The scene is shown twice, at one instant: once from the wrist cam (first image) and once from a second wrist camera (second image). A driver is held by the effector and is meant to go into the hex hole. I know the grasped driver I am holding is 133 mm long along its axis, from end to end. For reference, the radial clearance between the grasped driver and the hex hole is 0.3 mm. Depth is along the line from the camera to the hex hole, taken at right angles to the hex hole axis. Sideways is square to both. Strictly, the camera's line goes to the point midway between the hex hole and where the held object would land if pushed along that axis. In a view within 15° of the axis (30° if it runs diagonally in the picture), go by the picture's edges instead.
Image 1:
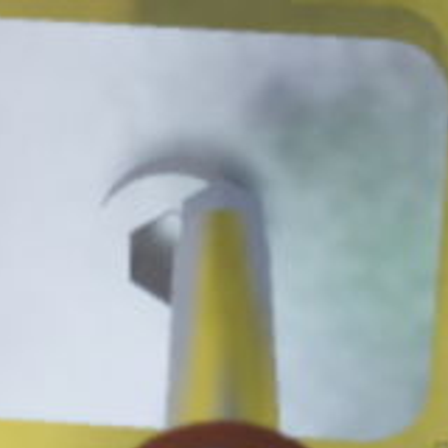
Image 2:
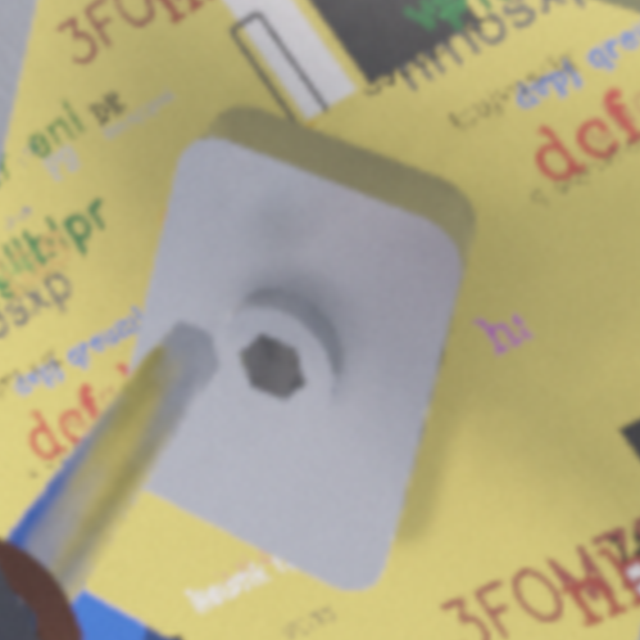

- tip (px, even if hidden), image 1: (222, 221)
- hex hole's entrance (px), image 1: (171, 259)
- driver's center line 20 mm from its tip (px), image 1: (222, 294)
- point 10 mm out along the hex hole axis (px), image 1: (160, 289)
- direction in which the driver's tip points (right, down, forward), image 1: [0.00, -0.48, 0.87]
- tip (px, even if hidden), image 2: (190, 351)
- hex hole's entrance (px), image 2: (272, 368)
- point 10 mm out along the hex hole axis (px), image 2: (253, 401)
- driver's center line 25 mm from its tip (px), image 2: (135, 429)
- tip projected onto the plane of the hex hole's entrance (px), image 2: (223, 302)
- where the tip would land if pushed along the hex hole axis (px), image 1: (236, 176)

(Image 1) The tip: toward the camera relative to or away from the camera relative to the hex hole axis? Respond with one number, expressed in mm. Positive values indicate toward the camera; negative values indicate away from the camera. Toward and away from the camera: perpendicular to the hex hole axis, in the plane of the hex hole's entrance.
9.5

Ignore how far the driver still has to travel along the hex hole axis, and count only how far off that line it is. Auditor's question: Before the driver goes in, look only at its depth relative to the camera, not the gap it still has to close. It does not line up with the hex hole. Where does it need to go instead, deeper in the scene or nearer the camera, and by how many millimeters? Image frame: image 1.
Deeper in the scene, 9.5 mm

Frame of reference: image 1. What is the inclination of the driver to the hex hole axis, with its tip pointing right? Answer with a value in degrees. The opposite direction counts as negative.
-5.0

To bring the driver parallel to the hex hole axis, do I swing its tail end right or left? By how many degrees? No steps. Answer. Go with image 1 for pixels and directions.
5.0° left

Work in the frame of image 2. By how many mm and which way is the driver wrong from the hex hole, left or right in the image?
9.4 mm left

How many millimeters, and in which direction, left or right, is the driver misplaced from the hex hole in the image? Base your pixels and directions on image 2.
9.4 mm, left
